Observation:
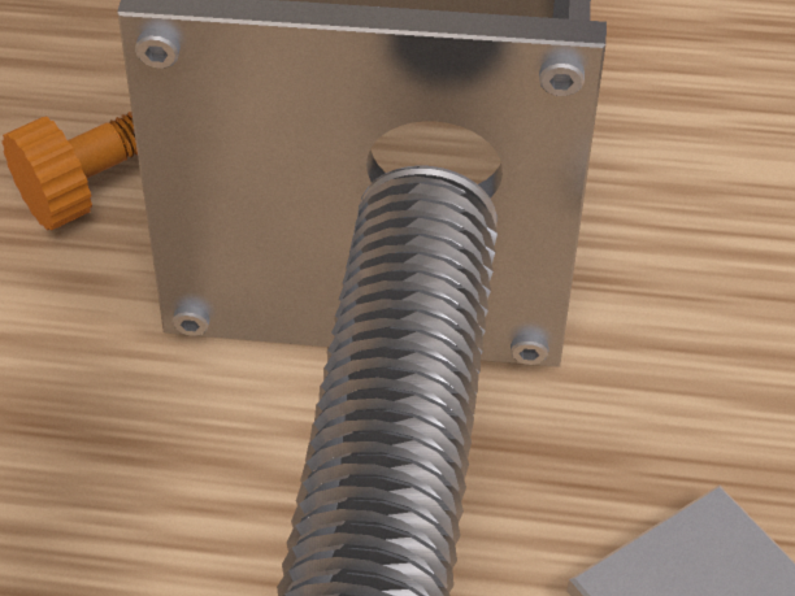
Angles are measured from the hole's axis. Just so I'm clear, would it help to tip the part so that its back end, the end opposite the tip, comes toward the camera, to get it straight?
No

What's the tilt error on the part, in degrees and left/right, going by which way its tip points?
2° right

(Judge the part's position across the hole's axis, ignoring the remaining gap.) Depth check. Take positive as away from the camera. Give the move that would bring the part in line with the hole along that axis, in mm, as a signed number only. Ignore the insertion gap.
+9.0
